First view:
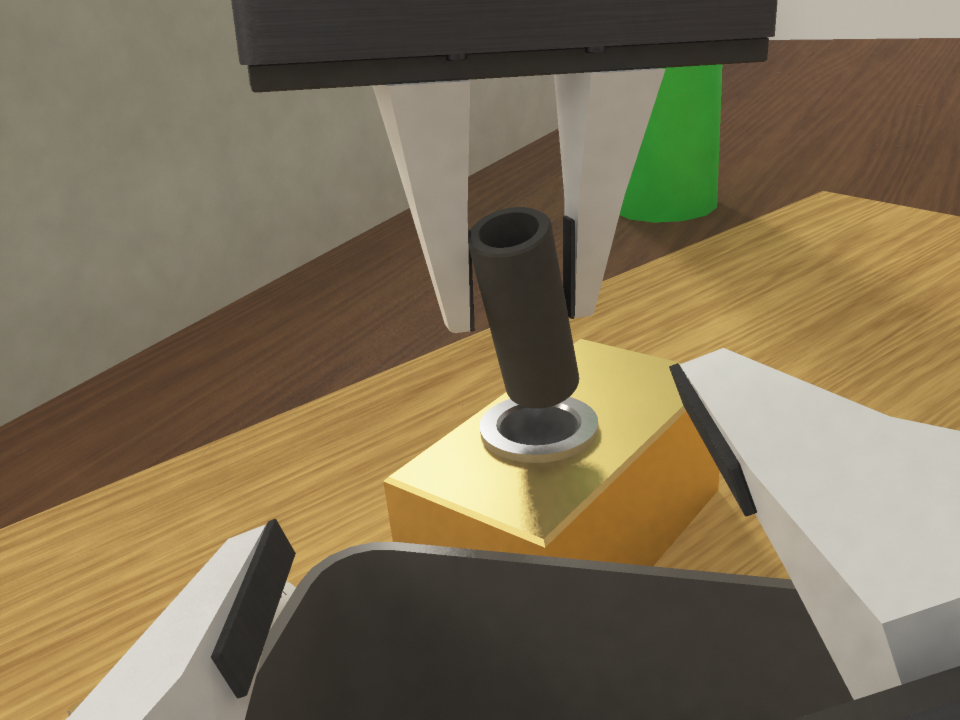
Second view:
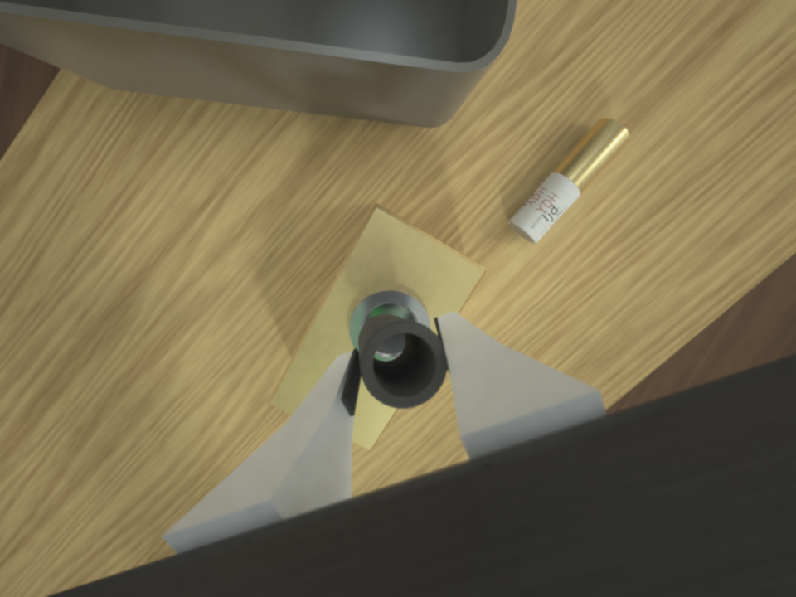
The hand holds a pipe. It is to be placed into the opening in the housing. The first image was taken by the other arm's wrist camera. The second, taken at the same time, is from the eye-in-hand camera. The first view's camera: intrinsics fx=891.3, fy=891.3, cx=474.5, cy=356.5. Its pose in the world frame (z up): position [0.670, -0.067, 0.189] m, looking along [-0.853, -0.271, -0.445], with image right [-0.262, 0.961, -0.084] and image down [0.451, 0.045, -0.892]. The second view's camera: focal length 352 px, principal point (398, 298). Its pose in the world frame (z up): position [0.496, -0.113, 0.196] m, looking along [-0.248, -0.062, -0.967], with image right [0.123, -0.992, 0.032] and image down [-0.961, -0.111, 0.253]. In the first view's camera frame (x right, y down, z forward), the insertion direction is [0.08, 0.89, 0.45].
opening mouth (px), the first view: (538, 422)
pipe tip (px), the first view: (542, 381)
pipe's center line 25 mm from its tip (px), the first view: (527, 316)
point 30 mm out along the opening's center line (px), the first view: (533, 332)
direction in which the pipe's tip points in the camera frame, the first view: [0.21, 0.74, 0.64]
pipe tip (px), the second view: (385, 341)
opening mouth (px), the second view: (390, 330)
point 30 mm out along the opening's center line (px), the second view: (390, 358)
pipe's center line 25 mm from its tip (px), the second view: (392, 349)
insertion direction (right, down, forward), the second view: [-0.03, -0.25, 0.97]
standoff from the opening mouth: 14 mm
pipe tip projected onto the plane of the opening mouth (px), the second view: (385, 329)
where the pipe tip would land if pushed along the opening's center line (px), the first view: (544, 423)
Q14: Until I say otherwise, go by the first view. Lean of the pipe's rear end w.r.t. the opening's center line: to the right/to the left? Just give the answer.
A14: left
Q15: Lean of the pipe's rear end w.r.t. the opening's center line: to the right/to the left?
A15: left
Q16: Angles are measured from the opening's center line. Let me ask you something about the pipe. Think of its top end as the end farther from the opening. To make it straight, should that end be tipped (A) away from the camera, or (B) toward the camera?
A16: A
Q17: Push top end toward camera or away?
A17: away
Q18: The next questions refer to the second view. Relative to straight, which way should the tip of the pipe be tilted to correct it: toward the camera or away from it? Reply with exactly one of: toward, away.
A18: toward
